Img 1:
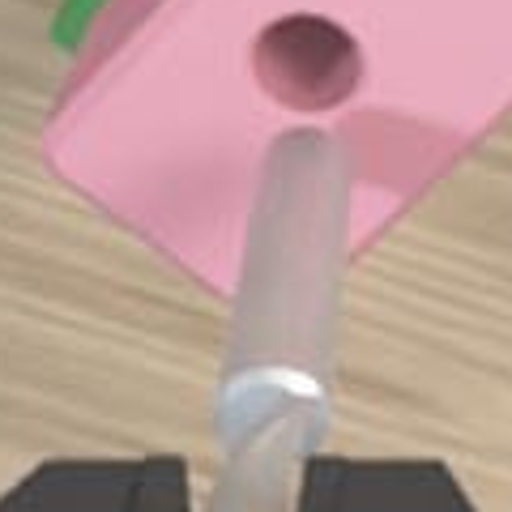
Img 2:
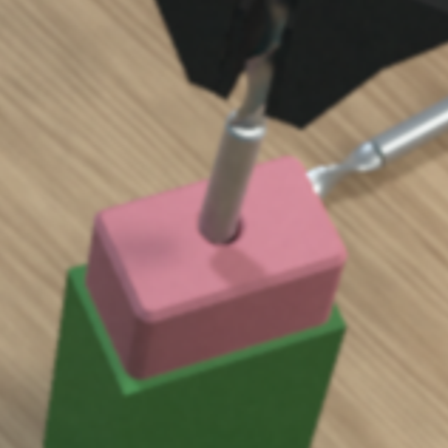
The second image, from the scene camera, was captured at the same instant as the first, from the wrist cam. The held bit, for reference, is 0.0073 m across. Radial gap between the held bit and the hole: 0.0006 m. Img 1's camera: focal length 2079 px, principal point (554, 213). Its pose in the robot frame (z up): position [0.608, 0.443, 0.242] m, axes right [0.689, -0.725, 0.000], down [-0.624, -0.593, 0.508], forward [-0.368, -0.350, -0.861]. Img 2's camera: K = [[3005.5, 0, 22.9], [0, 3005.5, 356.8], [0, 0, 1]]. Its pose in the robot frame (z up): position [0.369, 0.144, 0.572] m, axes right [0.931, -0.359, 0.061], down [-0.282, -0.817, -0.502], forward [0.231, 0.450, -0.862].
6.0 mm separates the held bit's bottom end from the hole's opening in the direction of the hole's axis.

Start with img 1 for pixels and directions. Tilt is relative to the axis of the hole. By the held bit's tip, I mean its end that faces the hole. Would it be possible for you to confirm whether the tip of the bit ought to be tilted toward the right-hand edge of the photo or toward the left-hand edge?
It ought to be tilted toward the right-hand edge.
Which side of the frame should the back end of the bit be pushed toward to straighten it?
Left
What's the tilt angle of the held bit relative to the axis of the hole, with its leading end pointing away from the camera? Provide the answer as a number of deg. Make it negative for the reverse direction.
2
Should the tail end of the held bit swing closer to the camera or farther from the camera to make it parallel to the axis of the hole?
farther
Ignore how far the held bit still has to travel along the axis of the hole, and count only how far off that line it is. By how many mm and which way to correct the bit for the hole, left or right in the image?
1.7 mm left
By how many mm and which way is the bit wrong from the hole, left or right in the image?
1.7 mm right
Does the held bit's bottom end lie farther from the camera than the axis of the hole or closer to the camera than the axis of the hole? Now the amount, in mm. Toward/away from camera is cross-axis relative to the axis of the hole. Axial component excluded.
4.8 mm farther
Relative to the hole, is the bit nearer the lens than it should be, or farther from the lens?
Farther
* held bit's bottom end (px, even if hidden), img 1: (307, 163)
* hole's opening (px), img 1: (305, 68)
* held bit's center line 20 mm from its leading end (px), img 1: (288, 299)
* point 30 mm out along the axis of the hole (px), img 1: (258, 274)
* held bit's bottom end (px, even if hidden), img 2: (215, 228)
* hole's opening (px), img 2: (220, 224)
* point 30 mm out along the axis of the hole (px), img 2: (239, 135)
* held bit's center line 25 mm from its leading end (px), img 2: (237, 153)
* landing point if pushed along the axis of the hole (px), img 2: (211, 246)
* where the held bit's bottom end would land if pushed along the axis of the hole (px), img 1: (315, 126)
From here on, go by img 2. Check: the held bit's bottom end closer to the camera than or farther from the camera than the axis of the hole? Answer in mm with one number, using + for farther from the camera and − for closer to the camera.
-5.1
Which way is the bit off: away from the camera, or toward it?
toward
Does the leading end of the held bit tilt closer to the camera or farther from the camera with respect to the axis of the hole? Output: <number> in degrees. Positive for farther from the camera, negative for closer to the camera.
-1
